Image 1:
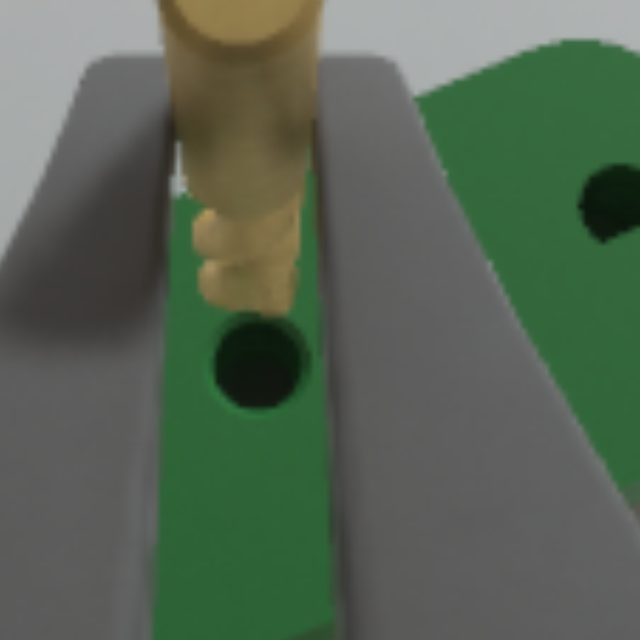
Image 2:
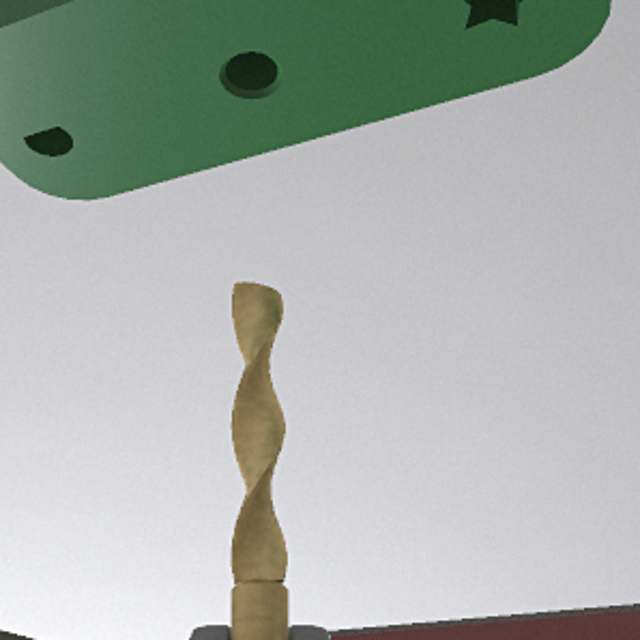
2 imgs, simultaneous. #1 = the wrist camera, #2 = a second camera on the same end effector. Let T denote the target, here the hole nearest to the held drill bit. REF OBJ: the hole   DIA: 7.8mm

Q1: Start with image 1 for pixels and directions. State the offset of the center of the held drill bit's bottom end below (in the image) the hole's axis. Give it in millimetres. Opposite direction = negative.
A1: +0.5

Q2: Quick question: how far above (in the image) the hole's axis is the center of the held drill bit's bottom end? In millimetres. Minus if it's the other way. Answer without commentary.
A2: -0.5

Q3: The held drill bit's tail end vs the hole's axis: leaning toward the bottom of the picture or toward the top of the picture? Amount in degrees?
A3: 2.3° down
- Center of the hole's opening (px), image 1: [257, 363]
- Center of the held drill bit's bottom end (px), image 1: [247, 285]
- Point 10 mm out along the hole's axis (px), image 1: [257, 342]
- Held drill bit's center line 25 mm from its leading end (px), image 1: [245, 218]
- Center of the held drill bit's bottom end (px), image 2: [257, 290]
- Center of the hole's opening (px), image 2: [251, 76]
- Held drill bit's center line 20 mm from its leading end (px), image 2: [258, 424]
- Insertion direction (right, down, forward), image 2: [0.00, -0.96, 0.28]
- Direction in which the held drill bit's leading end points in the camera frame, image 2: [-0.01, -0.95, 0.32]
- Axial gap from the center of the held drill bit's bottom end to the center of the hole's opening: 35.8 mm
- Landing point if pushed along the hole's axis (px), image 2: [257, 73]
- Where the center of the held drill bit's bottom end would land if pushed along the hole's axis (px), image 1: [248, 370]
